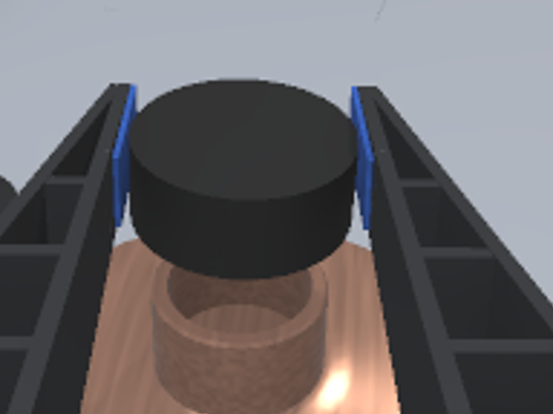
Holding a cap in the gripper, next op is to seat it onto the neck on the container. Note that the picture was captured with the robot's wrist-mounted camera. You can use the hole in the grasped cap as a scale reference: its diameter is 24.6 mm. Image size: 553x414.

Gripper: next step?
It's lined up and straight, so guide it straight on.
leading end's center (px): [241, 211]
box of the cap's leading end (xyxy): [130, 151, 351, 281]
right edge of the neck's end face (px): [324, 283]
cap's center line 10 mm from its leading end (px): [243, 144]
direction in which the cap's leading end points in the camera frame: [-0.04, 0.89, 0.45]
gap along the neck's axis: 11.9 mm
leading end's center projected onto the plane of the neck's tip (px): [240, 283]
